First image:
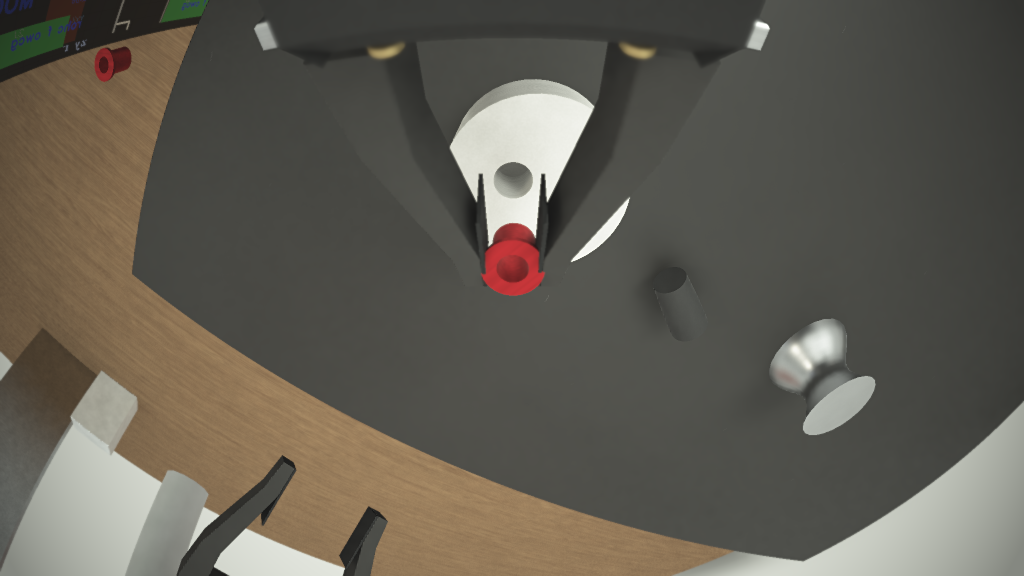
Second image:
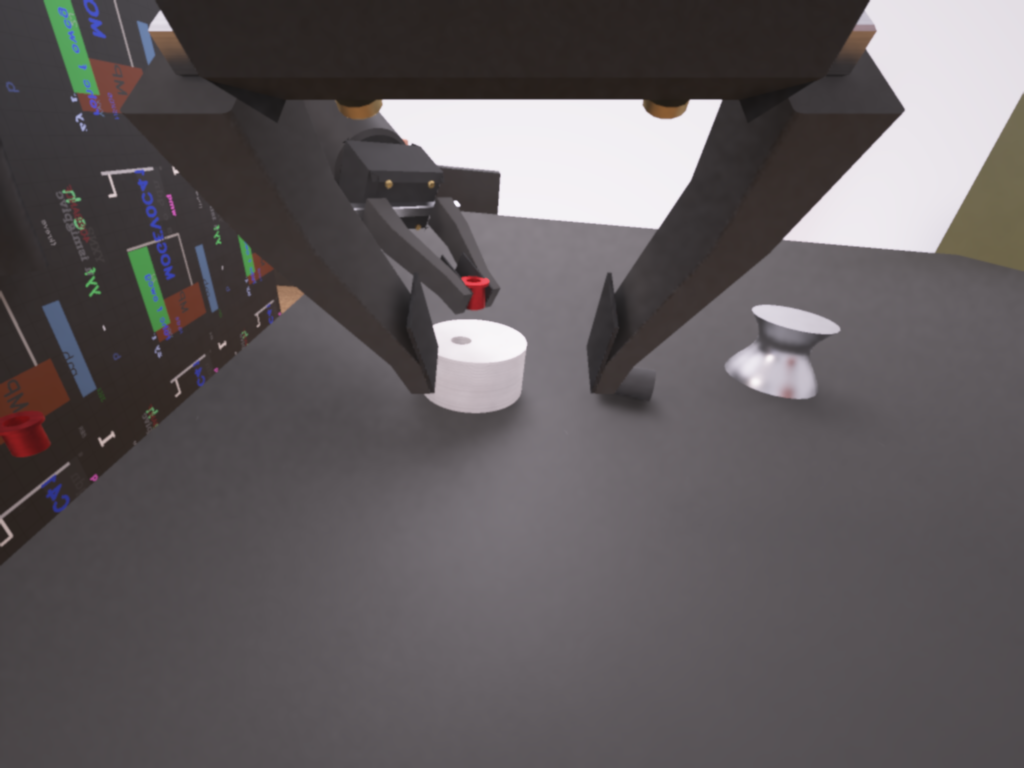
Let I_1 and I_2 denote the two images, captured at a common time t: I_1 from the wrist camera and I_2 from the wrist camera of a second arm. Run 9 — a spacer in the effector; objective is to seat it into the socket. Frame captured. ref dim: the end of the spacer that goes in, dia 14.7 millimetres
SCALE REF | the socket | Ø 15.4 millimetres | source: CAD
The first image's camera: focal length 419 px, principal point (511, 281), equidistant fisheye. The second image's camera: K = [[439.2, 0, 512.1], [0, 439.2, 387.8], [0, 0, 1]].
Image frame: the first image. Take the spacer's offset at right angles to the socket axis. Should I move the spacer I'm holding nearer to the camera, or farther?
I should move it nearer.
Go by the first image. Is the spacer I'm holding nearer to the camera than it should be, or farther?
It's farther than it should be.
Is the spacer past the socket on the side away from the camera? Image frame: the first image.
Yes
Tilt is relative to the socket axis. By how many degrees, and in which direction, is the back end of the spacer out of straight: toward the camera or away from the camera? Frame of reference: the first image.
2.1°, toward the camera
